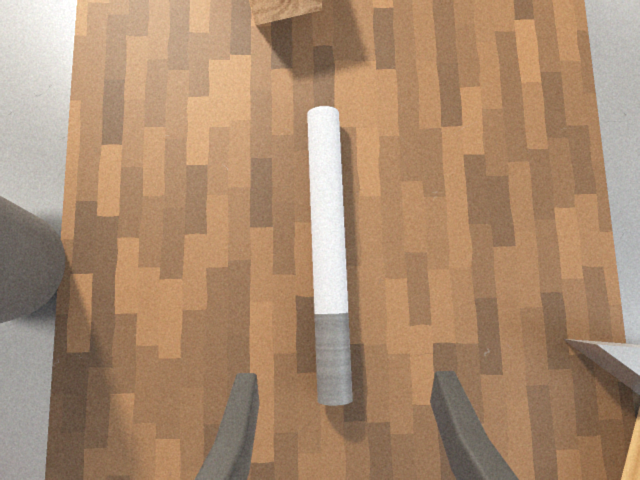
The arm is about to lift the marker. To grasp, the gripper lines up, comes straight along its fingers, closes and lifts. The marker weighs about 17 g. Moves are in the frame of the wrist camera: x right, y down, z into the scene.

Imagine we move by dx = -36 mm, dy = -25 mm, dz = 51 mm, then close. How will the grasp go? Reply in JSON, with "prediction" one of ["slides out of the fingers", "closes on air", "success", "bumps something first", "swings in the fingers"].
{"prediction": "bumps something first"}

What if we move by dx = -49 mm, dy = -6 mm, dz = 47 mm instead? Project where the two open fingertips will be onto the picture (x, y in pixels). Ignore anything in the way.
(168, 339) and (299, 338)

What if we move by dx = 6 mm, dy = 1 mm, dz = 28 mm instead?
(283, 367) and (429, 366)

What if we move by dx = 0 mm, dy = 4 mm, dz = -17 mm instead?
(250, 423) and (446, 421)
